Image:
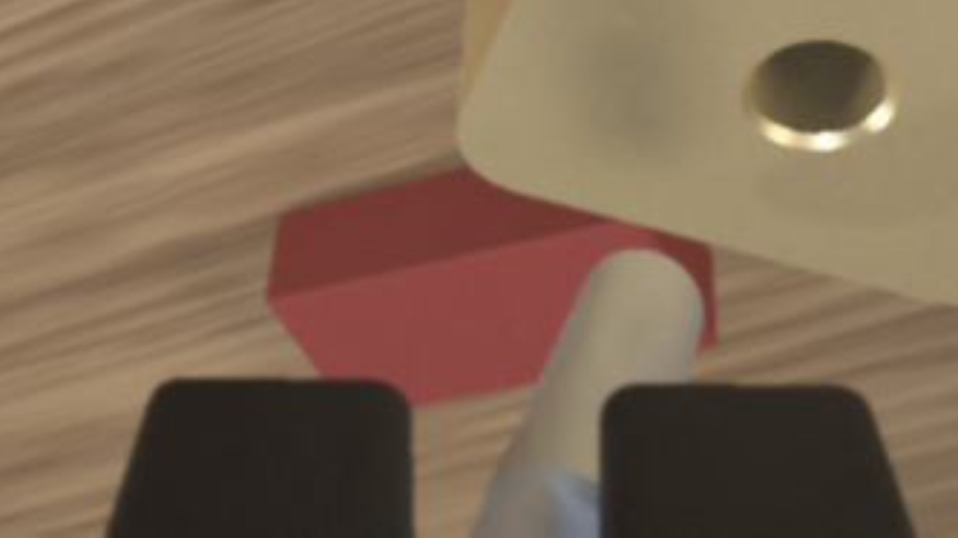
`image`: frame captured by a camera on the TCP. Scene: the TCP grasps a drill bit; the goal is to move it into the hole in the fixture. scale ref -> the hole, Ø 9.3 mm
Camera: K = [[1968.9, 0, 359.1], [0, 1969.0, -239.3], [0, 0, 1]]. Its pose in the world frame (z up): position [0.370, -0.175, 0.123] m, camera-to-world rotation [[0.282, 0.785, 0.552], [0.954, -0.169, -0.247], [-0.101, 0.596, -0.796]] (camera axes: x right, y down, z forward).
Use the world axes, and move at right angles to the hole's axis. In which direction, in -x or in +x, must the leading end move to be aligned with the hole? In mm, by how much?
-x, 10.0 mm

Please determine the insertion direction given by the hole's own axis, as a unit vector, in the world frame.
[0.00, 0.00, -1.00]

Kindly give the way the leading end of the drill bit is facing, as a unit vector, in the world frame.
[0.54, 0.03, -0.84]

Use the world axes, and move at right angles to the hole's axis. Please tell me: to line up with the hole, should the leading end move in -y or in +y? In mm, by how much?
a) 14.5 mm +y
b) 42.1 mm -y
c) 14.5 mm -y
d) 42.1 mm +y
a

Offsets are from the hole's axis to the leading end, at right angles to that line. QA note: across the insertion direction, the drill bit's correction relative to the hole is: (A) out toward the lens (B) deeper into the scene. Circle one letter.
A

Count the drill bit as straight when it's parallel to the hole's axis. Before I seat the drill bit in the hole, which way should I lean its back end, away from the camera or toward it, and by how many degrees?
Away from the camera, by 32 degrees.

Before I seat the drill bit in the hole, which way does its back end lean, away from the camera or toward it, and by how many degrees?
Toward the camera, by 32 degrees.

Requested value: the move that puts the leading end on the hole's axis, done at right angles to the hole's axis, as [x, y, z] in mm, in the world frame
[-10.0, 14.5, 0.0]
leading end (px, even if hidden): (643, 305)
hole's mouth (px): (819, 95)
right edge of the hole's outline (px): (888, 93)
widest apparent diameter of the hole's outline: 138 px
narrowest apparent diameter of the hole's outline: 94 px
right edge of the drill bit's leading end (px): (691, 306)
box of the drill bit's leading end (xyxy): [594, 257, 692, 352]
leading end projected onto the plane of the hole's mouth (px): (641, 214)
